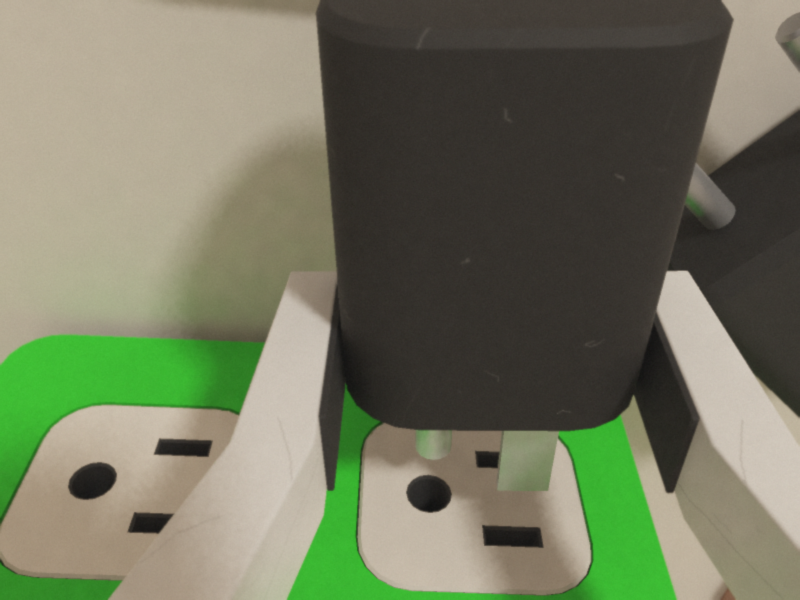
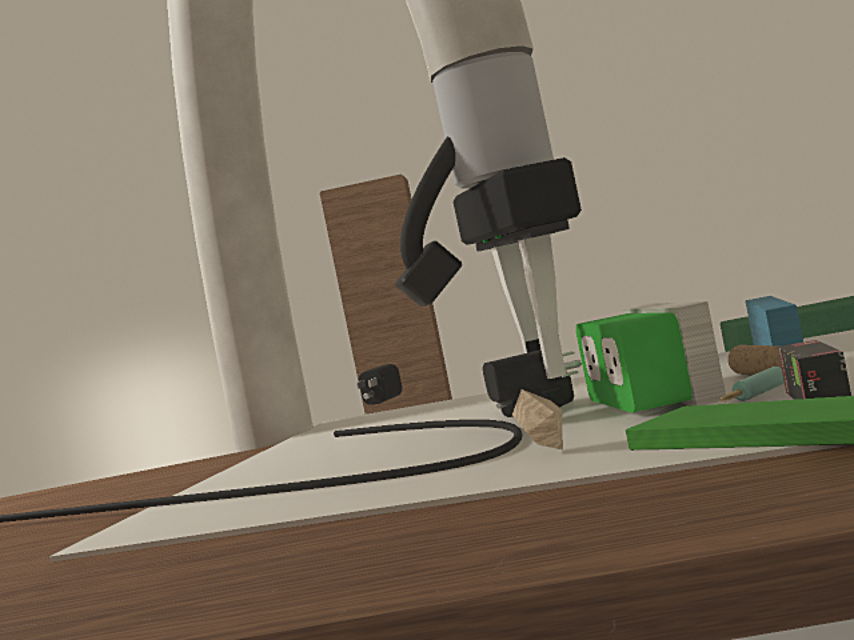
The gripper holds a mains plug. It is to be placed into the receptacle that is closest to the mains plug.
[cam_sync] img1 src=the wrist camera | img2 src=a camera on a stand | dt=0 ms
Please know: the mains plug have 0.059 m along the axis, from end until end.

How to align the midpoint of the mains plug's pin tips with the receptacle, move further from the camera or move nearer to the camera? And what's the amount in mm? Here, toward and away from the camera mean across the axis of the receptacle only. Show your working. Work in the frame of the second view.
The second view: tip at (577, 362), receptacle at (590, 358)
The first view: tip at (477, 448), receptacle at (470, 495)
Let g be the gap along the axis, d the offset away from the second view's camera, and s the offset downward in the second view
s ≈ 0.8 mm
In the second view it looks 8.8 mm out along the axis: 0.97 g + 0.25 d = 8.8
In the first view it looks -0.3 mm across the axis (right is positive): 0.95 d - 0.31 s = -0.3
Solving: g = 9.1 mm, d = -0.1 mm
Final answer: further, 0.1 mm
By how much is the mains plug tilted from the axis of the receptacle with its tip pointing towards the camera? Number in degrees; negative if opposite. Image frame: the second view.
-4
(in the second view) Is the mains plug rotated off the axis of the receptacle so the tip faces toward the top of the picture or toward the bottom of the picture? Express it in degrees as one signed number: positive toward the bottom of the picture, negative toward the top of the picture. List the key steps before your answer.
Tip at (577, 362)
50 mm back along its center line: (503, 380)
If it were straight, that would be at (501, 378)
The difference has a component of 1.7 px toward the bottom of the picture
At about 1.59 px/mm, that's 1.7 / 1.59 = 1.1 mm
Its tail end leans asin(1.1 / 50) = 1° that way, so its tip points toward the top of the picture
Final answer: -1
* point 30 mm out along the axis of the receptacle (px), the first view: (500, 335)
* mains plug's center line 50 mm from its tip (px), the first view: (507, 82)
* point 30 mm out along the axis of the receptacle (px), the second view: (545, 368)
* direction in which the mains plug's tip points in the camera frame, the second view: [0.96, -0.22, 0.18]
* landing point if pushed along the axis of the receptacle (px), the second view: (591, 359)
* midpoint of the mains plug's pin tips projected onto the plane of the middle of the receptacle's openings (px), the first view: (469, 490)
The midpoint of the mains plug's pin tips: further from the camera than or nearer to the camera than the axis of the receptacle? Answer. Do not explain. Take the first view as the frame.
further
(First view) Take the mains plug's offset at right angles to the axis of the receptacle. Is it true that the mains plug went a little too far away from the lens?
Yes
